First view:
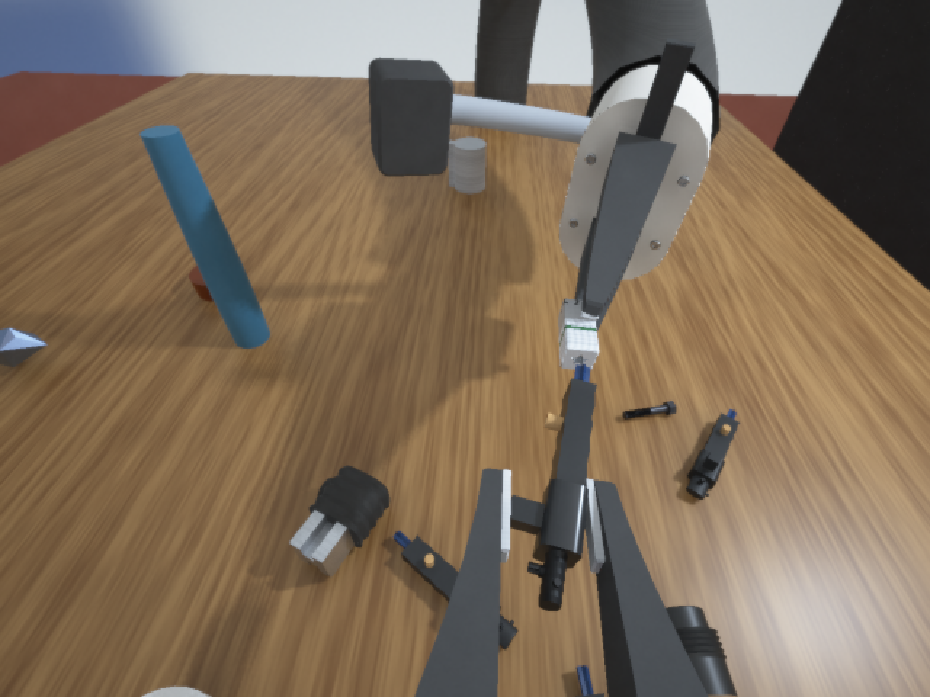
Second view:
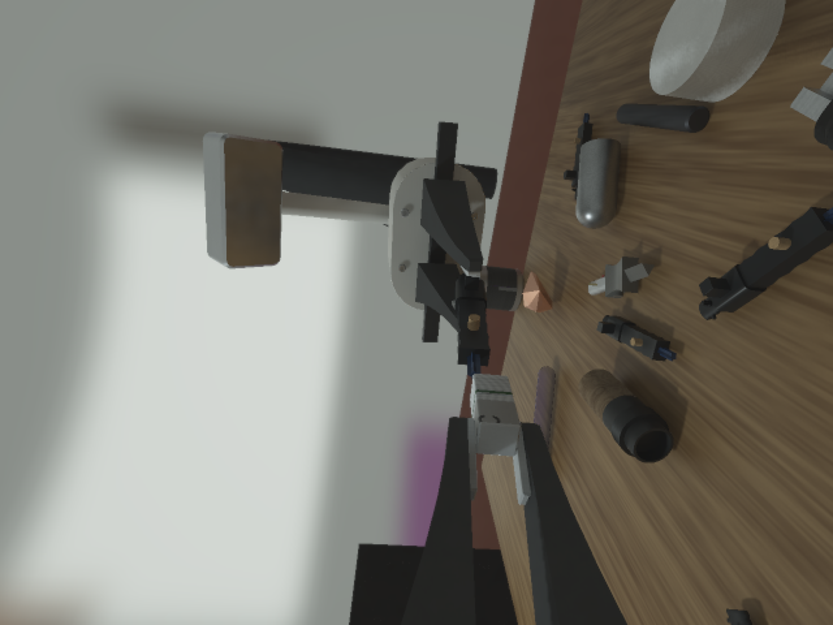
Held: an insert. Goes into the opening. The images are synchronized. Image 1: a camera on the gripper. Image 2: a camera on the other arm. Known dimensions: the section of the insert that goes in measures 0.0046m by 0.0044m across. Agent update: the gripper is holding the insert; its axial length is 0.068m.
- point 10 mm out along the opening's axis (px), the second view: [485, 371]
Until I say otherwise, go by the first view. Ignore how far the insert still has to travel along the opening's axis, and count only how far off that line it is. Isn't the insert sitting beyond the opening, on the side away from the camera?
No
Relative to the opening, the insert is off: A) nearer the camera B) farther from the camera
A
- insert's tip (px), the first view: [582, 367]
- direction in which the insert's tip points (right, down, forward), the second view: [-0.06, 0.55, -0.83]
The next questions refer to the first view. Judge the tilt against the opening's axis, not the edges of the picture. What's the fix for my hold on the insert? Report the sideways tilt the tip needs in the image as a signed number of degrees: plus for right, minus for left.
-10°
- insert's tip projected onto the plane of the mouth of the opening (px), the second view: [476, 386]
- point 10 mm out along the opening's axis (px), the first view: [581, 384]
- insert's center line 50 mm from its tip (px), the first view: [560, 523]
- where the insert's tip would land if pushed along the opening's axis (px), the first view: [581, 352]
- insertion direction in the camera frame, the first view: [0.09, -0.75, 0.66]
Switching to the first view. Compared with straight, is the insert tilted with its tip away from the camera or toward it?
It's tilted with its tip away from the camera.
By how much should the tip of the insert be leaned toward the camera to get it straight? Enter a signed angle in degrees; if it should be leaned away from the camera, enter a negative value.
3°
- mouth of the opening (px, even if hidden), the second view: [488, 388]
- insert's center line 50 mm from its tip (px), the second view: [470, 297]
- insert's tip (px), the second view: [474, 375]
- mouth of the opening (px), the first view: [579, 360]
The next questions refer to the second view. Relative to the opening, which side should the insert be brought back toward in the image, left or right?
Right
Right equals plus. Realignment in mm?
3.9 mm
